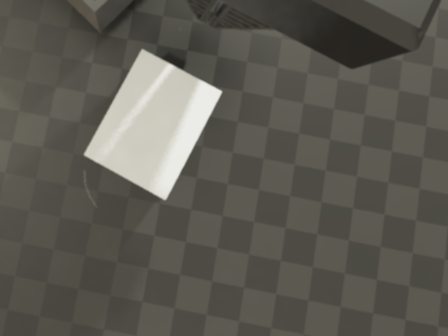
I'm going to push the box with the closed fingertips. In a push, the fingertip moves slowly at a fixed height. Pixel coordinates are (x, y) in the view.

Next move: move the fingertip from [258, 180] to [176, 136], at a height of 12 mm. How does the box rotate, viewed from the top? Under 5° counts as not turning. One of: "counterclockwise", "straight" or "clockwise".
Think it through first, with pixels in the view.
In the view, it goes mostly left.
The center of mass is at [152, 123].
The push's line passes through the center of mass.
Pushing left, through the center of mass, slides it with almost no turn.
Answer: straight
